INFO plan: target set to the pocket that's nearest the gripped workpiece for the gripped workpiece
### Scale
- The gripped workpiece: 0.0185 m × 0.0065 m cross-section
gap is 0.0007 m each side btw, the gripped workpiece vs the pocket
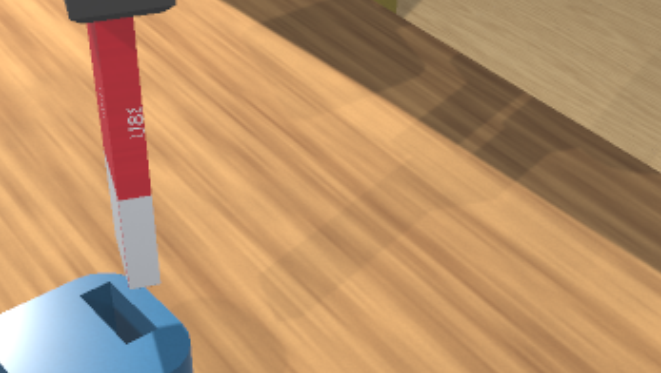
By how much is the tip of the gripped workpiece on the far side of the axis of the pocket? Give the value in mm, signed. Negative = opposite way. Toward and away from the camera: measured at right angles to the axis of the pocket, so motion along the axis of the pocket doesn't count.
1.4
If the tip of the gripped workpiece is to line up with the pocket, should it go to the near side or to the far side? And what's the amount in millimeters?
Near side, 1.4 mm
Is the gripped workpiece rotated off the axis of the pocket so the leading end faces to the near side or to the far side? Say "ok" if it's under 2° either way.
ok
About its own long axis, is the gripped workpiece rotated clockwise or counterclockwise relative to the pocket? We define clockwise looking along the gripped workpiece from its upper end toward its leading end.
Clockwise
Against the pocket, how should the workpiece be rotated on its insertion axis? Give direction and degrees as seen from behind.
Anticlockwise 22°
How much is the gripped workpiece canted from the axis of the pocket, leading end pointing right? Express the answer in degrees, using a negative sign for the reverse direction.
0
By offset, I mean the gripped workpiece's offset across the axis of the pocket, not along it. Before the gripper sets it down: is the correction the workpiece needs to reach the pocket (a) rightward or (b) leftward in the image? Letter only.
b
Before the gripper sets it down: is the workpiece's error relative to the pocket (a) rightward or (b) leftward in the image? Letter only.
a
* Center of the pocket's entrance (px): (117, 311)
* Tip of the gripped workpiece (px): (137, 261)
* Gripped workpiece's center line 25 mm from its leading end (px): (126, 163)
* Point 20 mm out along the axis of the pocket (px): (107, 240)
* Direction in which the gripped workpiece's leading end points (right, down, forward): [0.03, 0.75, 0.67]
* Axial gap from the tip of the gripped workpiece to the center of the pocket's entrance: 12.5 mm
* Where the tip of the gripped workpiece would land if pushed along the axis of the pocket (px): (142, 304)
